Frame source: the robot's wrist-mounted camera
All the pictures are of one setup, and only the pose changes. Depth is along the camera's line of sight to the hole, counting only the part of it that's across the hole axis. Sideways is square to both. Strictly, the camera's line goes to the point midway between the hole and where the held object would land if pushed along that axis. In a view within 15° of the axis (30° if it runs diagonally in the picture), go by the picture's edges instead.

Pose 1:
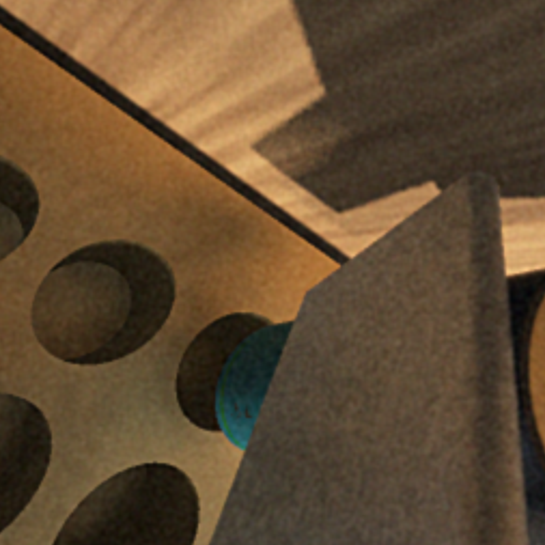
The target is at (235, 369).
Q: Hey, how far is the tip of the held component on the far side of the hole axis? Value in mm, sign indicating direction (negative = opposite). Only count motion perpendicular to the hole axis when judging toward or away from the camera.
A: +1.5

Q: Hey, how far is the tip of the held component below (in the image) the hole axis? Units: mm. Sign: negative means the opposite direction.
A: +1.3

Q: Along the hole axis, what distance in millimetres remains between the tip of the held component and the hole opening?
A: 11.1 mm

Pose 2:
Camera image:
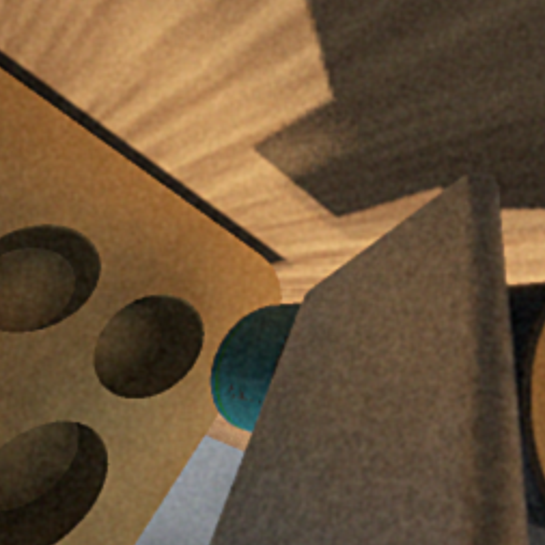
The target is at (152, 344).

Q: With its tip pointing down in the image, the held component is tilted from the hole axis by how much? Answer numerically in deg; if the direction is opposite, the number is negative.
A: -1

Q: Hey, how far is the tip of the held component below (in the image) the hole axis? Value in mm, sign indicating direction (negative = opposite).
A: +2.3

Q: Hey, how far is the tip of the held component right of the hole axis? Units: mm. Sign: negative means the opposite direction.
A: +7.7

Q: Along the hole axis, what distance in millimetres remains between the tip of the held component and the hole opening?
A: Hard to tell when looking along the axis: roughly 19 to 30 mm. A side view would settle it.

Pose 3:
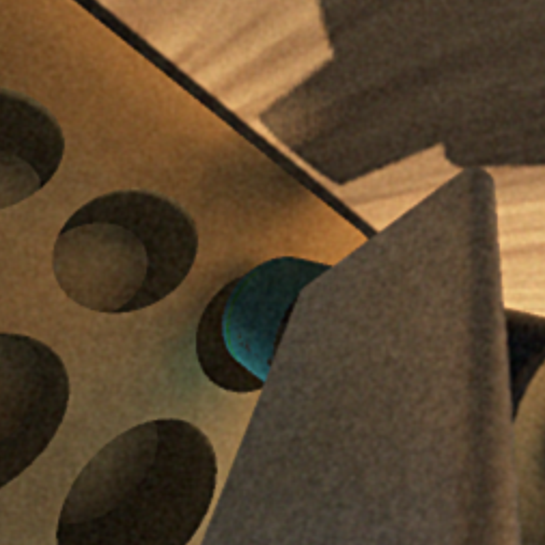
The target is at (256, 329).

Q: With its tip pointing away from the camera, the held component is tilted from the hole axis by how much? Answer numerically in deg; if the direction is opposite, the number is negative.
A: +1

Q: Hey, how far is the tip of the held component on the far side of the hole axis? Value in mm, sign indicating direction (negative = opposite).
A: +1.4

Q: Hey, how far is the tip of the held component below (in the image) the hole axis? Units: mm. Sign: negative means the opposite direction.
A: -2.1

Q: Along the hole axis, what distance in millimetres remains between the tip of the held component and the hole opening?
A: 3.6 mm

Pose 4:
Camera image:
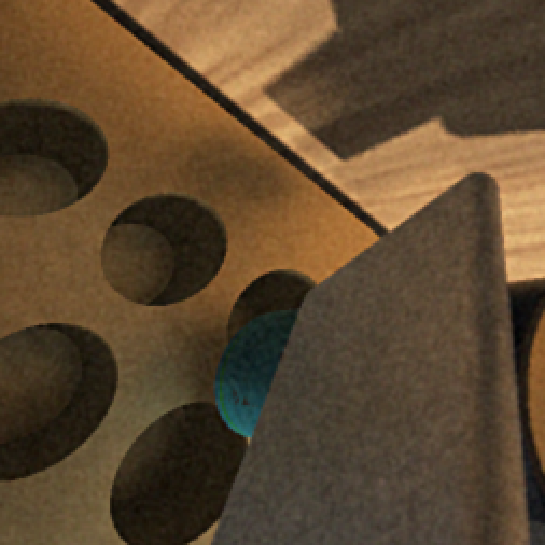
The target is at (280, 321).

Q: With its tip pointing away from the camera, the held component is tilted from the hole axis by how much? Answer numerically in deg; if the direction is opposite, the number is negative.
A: 0

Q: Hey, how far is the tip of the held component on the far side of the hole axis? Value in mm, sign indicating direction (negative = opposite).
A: -3.2

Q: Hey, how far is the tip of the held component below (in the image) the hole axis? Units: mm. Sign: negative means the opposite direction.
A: +6.1

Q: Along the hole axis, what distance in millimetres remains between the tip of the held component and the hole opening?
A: 8.0 mm

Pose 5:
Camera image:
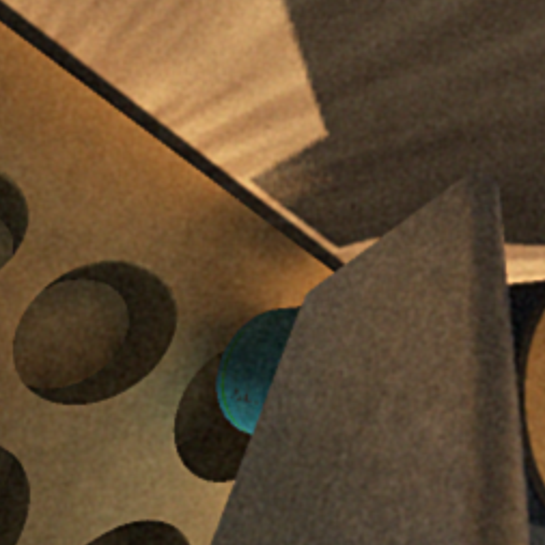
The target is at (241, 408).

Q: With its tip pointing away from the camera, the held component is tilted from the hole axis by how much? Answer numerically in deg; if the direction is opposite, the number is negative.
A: 0

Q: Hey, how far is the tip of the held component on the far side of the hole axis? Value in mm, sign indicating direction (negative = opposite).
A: +1.5

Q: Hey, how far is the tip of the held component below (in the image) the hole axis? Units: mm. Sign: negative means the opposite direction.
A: -4.9

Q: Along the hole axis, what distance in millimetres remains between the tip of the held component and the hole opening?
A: 2.6 mm
